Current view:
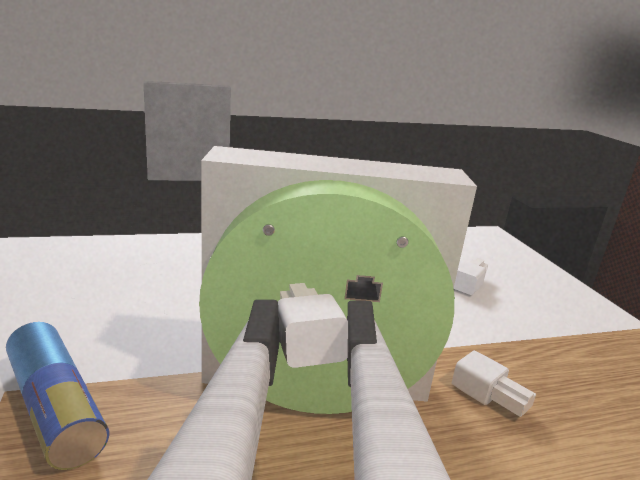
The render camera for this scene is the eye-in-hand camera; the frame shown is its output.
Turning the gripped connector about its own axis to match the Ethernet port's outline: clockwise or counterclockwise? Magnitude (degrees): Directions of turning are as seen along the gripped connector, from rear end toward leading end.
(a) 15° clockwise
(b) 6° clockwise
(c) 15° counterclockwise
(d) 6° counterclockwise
b

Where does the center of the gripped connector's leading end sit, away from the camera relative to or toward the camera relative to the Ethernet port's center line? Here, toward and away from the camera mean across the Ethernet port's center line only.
Toward

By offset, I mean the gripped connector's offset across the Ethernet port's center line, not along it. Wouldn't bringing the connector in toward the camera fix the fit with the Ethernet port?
No

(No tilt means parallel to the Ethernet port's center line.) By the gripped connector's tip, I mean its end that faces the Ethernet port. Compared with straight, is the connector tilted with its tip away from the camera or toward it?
It's tilted with its tip away from the camera.

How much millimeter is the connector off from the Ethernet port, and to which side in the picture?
23.4 mm to the left

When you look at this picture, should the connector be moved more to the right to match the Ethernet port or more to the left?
right

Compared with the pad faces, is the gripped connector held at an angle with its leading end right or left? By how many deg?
Left, 14°

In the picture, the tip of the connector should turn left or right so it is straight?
right

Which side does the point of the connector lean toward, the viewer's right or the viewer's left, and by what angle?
The viewer's left, 13°

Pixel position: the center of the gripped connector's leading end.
(297, 298)

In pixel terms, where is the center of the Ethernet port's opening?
(363, 290)

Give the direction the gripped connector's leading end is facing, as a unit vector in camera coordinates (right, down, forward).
[-0.21, -0.25, 0.94]

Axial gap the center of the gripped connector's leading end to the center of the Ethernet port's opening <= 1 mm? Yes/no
No

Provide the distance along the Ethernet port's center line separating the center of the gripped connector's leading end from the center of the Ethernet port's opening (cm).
1.63 cm

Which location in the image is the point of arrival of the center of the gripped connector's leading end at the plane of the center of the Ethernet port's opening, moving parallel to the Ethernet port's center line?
(299, 276)
